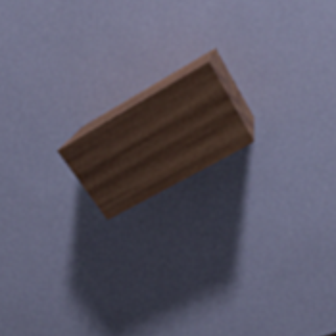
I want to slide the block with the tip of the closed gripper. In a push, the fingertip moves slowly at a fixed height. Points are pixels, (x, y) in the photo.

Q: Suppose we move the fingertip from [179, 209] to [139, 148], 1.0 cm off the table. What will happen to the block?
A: It slides, and turns clockwise by about 20° (seen from above).
